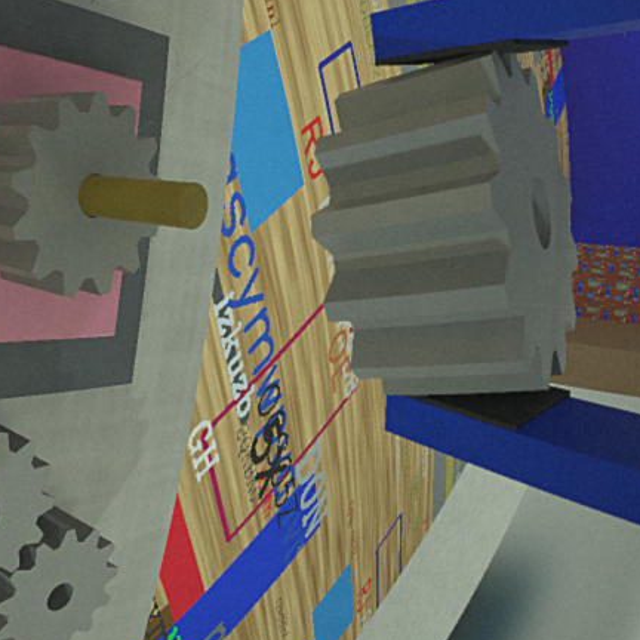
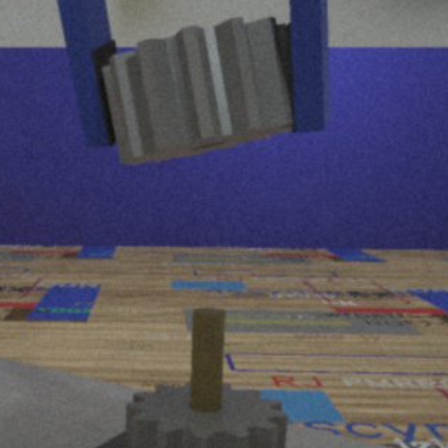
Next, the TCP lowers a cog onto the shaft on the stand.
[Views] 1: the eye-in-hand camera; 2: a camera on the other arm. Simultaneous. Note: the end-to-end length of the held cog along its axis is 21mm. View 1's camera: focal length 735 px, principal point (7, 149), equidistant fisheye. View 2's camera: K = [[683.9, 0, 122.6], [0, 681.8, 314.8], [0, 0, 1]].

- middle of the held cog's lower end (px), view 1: (390, 237)
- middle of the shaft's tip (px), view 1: (193, 206)
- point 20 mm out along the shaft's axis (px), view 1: (294, 216)
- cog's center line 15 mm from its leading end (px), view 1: (496, 220)
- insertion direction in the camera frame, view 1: [-0.59, -0.02, 0.81]
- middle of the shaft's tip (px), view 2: (209, 310)
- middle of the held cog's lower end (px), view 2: (209, 145)
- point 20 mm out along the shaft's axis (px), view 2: (212, 228)
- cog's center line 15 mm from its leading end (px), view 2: (197, 77)
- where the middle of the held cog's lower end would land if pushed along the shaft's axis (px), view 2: (204, 316)
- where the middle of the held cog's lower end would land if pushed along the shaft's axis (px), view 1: (169, 213)
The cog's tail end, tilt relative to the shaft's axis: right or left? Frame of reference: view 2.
left
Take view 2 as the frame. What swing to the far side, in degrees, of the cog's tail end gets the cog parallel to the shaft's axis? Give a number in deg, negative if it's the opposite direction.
-3
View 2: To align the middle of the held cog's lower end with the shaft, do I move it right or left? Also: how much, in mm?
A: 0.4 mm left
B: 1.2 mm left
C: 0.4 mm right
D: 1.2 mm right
D
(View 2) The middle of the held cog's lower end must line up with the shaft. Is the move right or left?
right
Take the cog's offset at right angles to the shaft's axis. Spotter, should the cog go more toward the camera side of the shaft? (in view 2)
No
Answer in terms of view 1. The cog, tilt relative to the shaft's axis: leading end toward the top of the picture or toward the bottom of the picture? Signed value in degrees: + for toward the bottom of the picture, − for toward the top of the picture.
+13
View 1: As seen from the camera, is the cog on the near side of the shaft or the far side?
near
